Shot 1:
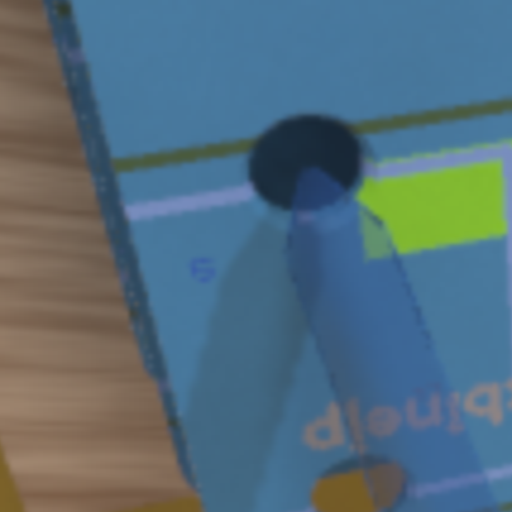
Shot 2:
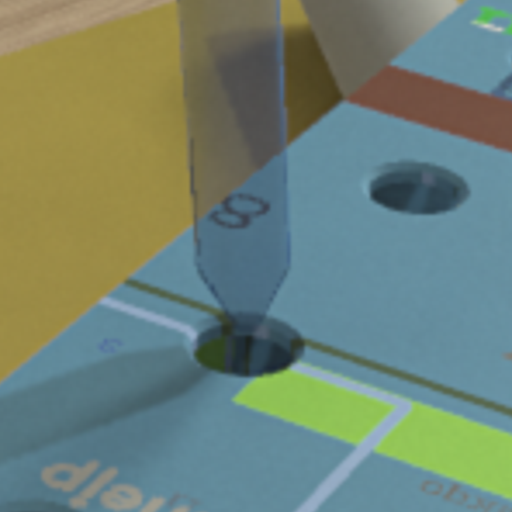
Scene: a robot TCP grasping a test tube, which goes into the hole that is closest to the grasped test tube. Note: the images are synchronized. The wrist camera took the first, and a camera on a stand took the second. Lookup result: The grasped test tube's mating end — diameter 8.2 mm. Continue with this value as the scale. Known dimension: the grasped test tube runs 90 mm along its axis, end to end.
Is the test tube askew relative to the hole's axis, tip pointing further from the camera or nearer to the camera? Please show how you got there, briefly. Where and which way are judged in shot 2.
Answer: Tip at (247, 326)
30 mm back along its center line: (231, 46)
If it were straight, that would be at (267, 17)
The difference has a component of 25.7 px nearer to the camera
At about 5.37 px/mm, that's 25.7 / 5.37 = 4.8 mm
Its rear end leans asin(4.8 / 30) = 9° that way, so its tip points further from the camera
Final answer: Further
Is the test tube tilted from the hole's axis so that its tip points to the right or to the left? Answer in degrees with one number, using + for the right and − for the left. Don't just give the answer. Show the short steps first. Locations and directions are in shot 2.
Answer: Tip at (247, 326)
30 mm back along its center line: (231, 46)
If it were straight, that would be at (267, 17)
The difference has a component of 34.1 px to the left
At about 12.28 px/mm, that's 34.1 / 12.28 = 2.8 mm
Its rear end leans asin(2.8 / 30) = 5° that way, so its tip points to the right
Final answer: 5
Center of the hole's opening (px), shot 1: (310, 175)
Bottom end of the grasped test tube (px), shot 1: (311, 178)
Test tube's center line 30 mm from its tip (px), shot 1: (427, 481)
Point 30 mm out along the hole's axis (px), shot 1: (424, 419)
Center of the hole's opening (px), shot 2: (244, 344)
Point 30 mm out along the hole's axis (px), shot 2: (264, 36)
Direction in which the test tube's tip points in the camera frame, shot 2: [-0.01, 0.75, 0.67]
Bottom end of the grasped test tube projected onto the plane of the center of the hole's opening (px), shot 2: (246, 340)
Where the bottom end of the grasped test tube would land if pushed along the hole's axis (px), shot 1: (306, 167)
